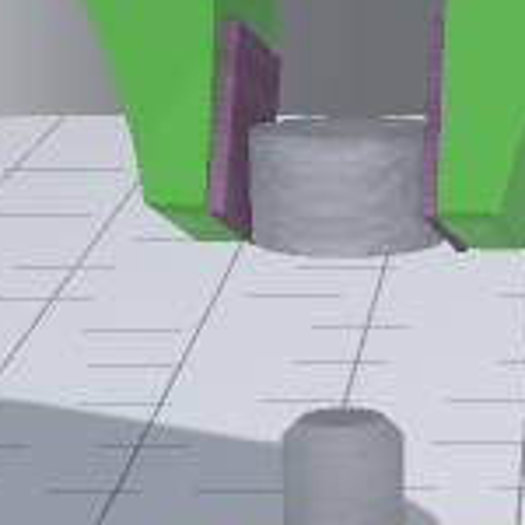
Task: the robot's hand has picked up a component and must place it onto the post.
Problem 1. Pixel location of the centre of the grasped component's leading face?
(350, 240)
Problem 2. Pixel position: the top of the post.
(341, 417)
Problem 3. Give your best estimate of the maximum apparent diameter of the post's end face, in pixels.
86 px
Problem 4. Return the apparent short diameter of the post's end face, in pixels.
19 px
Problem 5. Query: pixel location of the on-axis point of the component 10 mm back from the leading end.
(347, 151)
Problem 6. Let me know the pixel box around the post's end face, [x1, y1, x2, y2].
[299, 407, 384, 426]
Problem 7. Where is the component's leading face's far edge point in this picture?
(349, 223)
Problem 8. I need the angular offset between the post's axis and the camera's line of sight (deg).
77 degrees
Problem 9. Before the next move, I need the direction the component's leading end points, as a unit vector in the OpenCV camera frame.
[-0.01, 0.97, 0.23]
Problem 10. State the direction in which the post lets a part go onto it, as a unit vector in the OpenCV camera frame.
[-0.01, 0.97, 0.23]
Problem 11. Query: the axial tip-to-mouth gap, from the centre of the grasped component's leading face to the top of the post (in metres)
0.0187 m
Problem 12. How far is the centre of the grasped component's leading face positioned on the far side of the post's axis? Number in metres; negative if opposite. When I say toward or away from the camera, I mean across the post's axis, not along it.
0.0061
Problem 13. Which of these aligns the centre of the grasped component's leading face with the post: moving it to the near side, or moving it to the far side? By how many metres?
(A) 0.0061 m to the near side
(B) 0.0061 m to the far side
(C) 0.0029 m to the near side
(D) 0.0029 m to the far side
A
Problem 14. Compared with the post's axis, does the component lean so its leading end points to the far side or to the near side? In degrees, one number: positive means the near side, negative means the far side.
0
